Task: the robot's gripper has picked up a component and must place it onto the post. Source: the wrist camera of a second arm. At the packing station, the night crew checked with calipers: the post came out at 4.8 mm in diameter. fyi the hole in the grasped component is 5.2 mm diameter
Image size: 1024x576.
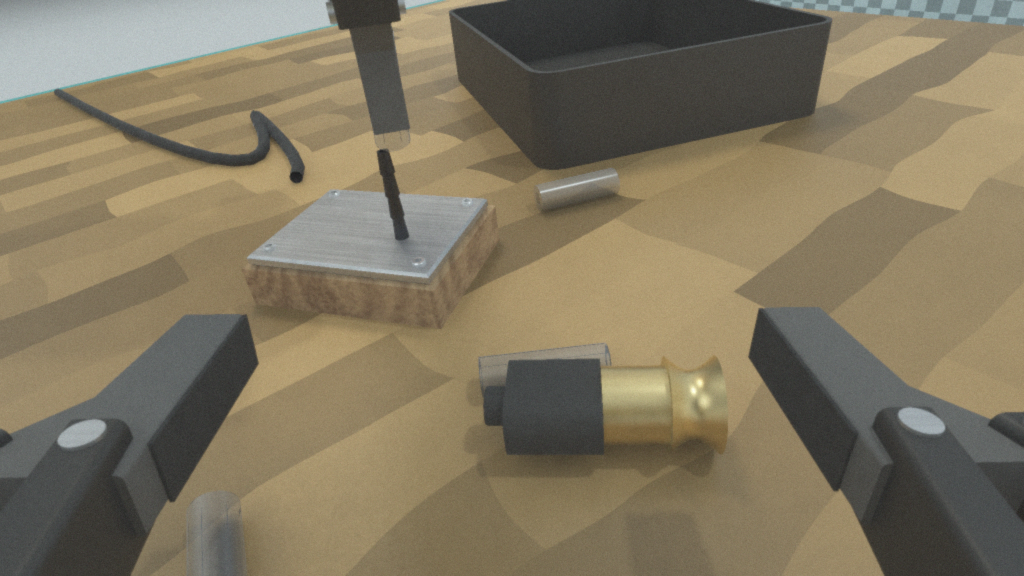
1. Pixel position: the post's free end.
(382, 150)

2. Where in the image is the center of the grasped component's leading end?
(393, 141)

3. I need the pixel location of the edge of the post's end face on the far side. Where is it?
(382, 148)

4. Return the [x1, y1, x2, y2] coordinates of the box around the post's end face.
[376, 148, 388, 153]

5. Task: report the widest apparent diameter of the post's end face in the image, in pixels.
12 px

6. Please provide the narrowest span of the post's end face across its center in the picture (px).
4 px

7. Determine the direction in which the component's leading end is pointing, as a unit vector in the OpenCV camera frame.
[0.01, 0.66, 0.75]

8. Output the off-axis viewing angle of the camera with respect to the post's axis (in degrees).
70°

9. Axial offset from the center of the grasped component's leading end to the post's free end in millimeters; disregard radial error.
1 mm

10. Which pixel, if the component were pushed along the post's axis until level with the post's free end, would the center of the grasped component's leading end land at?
(394, 146)

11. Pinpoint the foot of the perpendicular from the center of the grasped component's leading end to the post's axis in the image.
(381, 146)

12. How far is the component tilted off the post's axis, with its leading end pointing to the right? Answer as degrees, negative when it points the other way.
-1

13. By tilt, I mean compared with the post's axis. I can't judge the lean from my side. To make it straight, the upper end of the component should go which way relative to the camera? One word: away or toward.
away

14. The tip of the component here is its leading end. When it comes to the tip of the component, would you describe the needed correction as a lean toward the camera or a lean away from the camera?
Toward

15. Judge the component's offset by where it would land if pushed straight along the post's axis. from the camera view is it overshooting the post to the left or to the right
to the right

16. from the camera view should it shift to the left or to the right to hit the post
to the left

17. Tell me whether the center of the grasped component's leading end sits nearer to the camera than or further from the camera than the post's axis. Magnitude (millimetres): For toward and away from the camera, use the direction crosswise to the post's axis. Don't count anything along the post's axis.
further, 2 mm

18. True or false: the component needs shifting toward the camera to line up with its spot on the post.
True

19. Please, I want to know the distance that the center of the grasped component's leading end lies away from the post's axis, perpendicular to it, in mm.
4 mm
